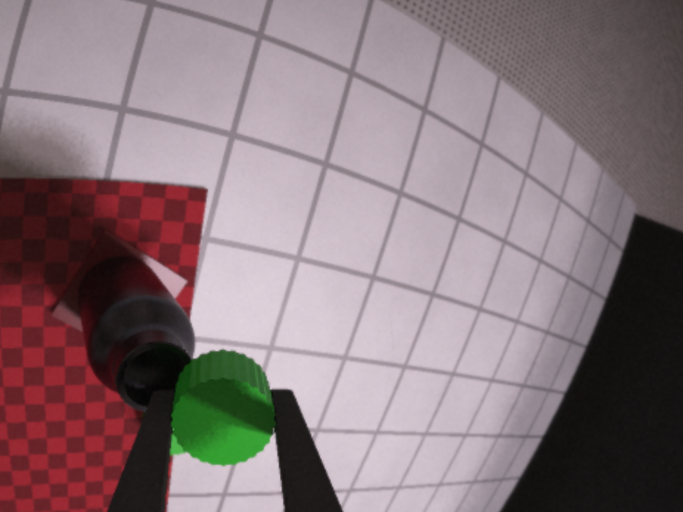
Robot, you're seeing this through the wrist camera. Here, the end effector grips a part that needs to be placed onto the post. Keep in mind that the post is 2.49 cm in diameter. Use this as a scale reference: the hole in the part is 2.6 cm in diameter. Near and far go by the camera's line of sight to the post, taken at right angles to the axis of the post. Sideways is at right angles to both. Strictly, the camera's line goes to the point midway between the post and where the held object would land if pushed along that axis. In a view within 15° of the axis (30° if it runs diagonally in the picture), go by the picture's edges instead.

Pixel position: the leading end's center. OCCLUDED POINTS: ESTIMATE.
(222, 392)

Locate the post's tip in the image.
(156, 378)

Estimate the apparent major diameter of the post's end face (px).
77

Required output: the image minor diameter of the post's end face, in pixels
67

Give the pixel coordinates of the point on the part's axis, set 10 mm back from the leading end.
(223, 408)

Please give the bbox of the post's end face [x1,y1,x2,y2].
[117, 343, 193, 412]

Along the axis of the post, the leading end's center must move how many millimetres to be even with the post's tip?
4.8 mm

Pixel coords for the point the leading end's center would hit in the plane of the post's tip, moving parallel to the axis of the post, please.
(218, 385)

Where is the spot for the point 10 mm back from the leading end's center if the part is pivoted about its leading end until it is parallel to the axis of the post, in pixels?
(233, 408)

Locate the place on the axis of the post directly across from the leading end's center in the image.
(159, 386)

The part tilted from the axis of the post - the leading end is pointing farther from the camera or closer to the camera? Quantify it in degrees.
9° farther

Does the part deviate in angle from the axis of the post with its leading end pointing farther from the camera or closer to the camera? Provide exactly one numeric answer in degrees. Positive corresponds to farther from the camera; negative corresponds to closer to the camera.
+9

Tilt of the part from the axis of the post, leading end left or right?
right

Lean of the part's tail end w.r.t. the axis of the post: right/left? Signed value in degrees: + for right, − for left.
-16

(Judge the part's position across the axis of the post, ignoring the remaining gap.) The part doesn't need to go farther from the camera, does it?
No, it doesn't.

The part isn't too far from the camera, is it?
Yes, it is.

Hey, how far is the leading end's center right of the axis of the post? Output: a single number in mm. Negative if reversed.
+16.0

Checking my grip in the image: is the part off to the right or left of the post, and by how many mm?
Right, 16.0 mm
